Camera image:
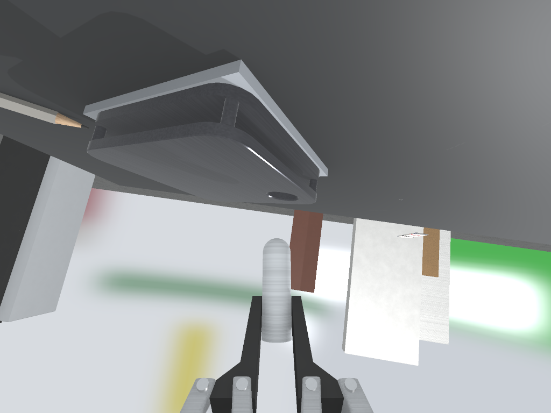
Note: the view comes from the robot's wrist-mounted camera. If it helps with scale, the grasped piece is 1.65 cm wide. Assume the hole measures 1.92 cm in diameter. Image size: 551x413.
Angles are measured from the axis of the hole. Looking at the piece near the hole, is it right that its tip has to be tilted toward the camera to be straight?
Yes

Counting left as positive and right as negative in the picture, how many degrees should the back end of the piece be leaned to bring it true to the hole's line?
8.3°
